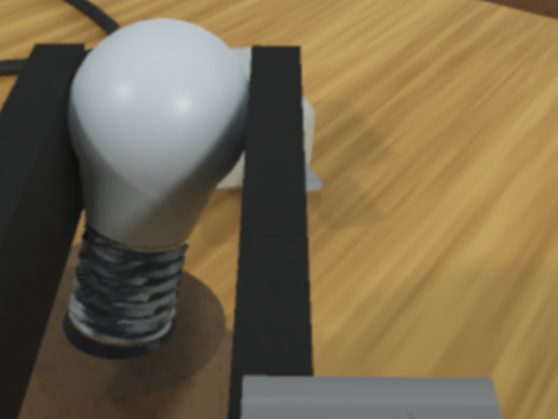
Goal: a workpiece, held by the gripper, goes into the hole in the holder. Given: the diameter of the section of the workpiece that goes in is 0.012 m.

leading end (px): [119, 318]
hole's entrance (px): [119, 321]
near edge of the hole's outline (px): [118, 359]
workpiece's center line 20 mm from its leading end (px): [153, 152]
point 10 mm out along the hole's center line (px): [123, 244]
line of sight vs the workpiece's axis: 59 degrees
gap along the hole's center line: 1 mm
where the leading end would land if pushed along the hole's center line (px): [119, 326]
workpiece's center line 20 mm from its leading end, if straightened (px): [126, 158]
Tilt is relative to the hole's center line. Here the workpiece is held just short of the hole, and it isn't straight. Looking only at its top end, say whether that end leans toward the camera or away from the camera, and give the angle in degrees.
Away from the camera, 6°
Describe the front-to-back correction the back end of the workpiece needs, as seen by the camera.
Leaning toward the camera
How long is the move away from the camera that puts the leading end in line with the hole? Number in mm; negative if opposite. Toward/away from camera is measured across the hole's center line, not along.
1
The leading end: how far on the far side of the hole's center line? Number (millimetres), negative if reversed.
-1
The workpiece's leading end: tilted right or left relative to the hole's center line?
left
